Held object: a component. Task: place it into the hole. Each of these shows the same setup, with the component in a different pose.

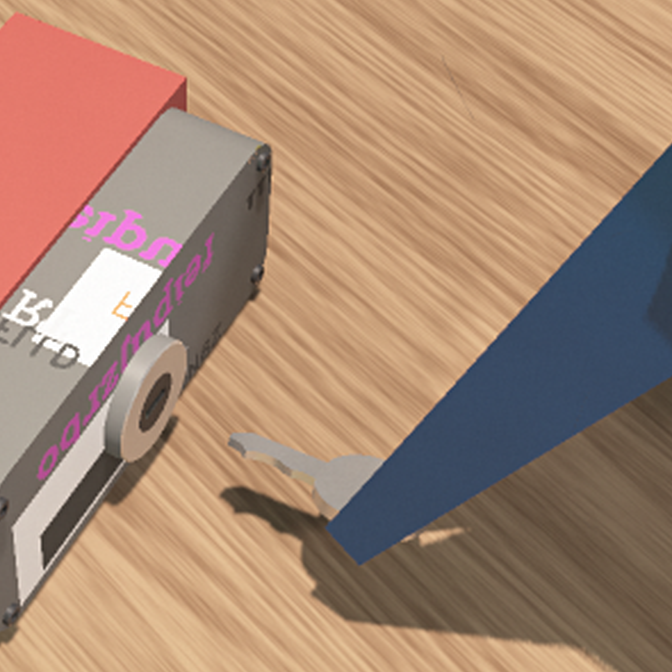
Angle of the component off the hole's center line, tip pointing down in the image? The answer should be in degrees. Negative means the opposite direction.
2
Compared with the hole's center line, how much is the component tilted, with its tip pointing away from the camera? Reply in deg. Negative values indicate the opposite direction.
-1
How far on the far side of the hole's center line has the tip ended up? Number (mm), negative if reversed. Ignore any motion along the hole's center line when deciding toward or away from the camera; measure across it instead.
1.8
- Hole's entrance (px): (155, 402)
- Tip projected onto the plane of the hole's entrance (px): (157, 405)
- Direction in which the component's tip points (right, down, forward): [-0.88, -0.34, 0.33]

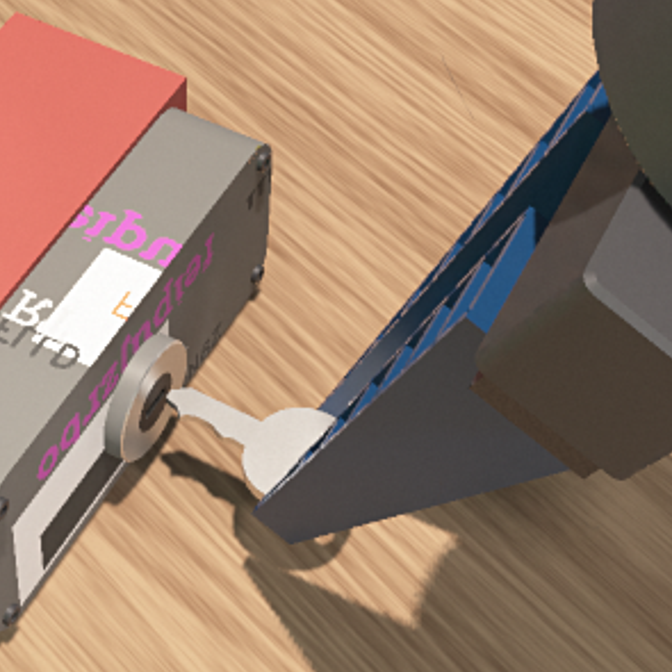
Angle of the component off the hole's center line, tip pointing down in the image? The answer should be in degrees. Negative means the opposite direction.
-2
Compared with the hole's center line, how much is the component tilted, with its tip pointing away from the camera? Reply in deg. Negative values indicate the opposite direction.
0
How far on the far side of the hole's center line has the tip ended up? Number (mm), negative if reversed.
1.3
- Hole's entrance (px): (155, 402)
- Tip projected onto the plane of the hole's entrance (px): (161, 393)
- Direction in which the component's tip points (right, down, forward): [-0.85, -0.39, 0.35]

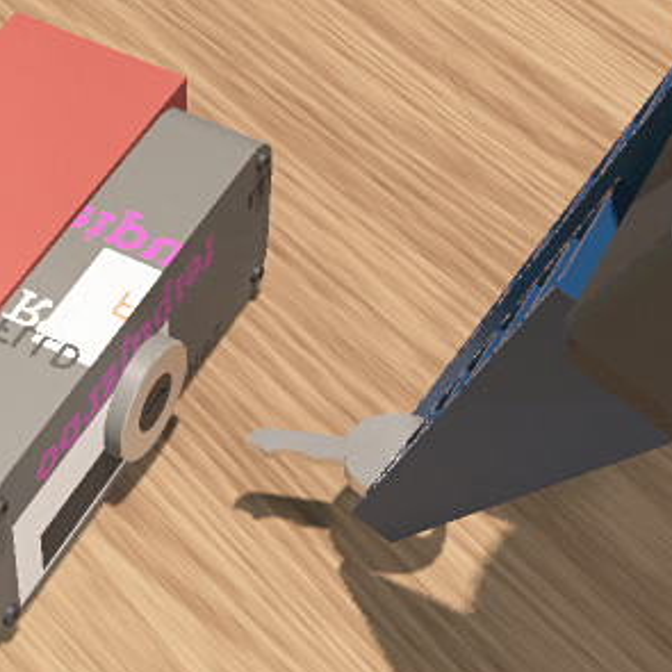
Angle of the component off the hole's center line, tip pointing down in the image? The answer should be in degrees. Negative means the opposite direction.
17
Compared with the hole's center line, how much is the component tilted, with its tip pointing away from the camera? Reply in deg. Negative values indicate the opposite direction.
-10
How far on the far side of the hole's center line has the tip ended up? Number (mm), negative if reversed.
-1.2
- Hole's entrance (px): (155, 402)
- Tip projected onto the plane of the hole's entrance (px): (154, 399)
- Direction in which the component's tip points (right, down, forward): [-0.98, -0.11, 0.14]

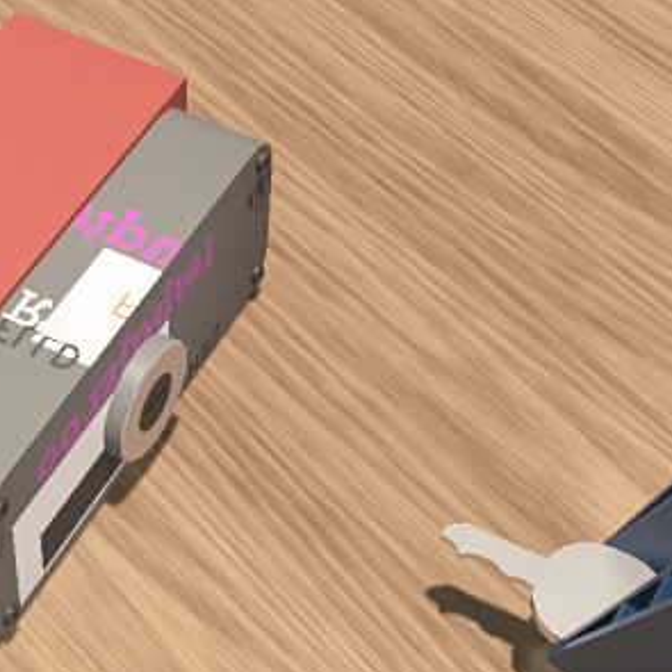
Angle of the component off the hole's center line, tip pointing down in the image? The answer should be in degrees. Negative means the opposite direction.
0
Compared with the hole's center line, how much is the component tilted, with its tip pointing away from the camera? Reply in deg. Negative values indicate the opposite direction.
0
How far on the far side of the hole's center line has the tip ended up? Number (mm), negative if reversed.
0.0
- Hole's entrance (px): (155, 402)
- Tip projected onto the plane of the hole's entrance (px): (155, 402)
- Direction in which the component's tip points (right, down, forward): [-0.87, -0.37, 0.34]

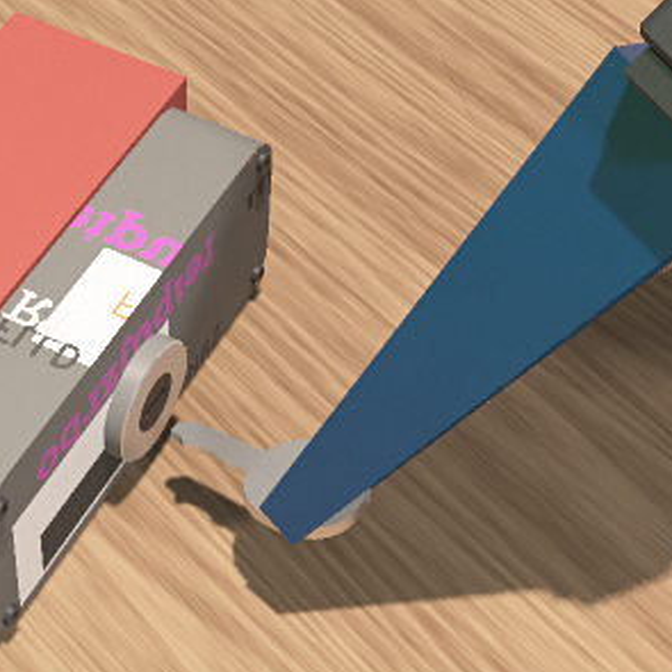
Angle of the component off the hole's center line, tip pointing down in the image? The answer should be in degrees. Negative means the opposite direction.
1
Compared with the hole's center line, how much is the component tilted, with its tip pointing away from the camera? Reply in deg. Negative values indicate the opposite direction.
9
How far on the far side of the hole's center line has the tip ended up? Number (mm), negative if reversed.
0.9
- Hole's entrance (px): (155, 402)
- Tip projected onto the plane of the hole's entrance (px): (149, 418)
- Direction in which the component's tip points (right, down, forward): [-0.82, -0.32, 0.48]

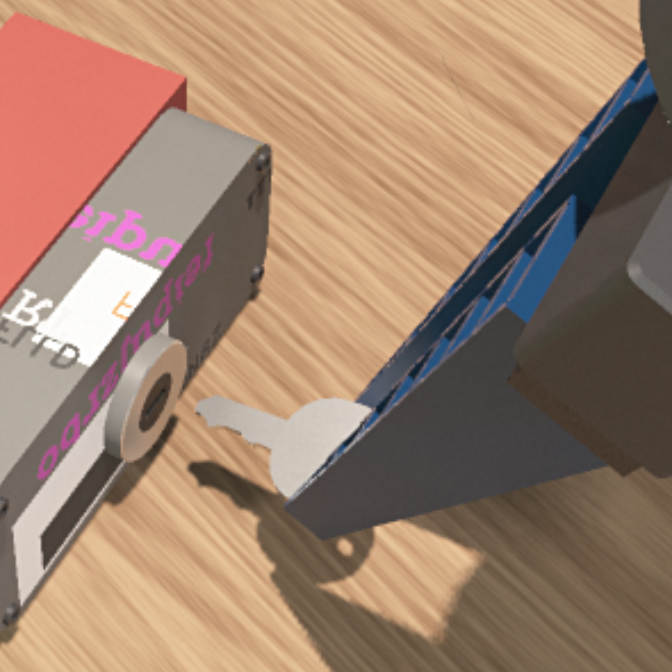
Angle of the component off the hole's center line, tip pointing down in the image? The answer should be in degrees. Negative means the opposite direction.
3
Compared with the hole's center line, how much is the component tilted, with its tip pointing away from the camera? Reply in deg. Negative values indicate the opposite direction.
11
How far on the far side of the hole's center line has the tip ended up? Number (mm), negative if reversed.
2.1
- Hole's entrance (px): (155, 402)
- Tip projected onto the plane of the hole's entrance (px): (163, 392)
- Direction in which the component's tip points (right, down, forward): [-0.82, -0.27, 0.51]

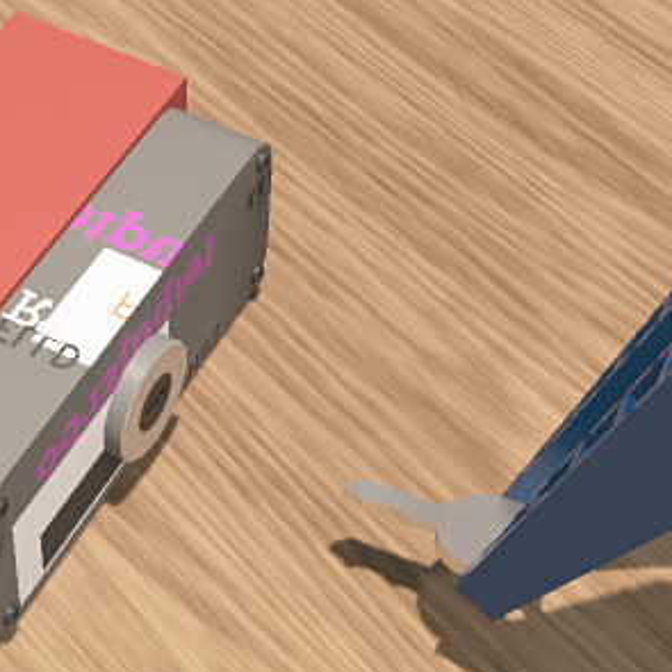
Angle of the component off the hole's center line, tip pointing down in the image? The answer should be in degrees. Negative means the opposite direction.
5
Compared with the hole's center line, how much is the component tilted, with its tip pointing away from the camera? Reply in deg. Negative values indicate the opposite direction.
-2
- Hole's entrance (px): (155, 402)
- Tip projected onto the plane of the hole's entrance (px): (155, 402)
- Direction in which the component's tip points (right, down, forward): [-0.91, -0.29, 0.30]
